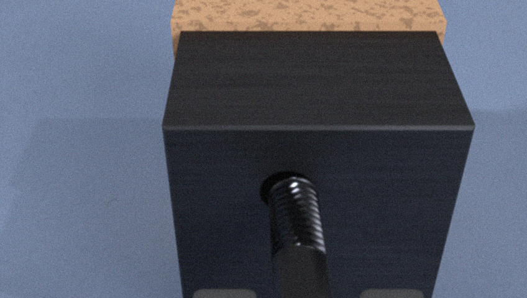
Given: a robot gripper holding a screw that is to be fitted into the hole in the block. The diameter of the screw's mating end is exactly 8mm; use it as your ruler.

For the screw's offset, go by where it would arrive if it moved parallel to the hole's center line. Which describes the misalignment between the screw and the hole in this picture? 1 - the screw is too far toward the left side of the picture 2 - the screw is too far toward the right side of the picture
2
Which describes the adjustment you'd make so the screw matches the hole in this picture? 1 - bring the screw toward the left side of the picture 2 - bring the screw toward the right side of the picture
1
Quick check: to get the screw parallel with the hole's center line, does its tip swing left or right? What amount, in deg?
1° right
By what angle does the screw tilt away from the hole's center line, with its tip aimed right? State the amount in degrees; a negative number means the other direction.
-1
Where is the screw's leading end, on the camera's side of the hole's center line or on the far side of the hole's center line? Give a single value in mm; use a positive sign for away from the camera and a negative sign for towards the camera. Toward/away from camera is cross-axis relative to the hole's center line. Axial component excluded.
0.5
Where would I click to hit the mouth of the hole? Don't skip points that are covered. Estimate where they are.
(286, 191)
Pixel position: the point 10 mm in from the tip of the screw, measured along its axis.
(297, 241)
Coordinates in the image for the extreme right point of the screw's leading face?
(318, 193)
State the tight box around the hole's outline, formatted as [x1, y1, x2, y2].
[259, 171, 314, 211]
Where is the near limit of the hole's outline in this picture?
(285, 171)
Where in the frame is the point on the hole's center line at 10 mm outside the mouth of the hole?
(288, 238)
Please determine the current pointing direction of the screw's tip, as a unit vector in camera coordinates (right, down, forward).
[-0.02, -0.62, 0.78]
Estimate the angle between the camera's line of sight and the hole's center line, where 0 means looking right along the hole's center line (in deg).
43
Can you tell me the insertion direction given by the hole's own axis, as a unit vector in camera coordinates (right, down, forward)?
[0.00, -0.63, 0.78]
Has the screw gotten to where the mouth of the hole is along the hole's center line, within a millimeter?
Yes
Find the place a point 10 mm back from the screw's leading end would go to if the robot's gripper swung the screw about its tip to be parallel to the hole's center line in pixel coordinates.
(295, 242)
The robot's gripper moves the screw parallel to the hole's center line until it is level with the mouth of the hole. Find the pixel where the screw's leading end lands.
(293, 193)
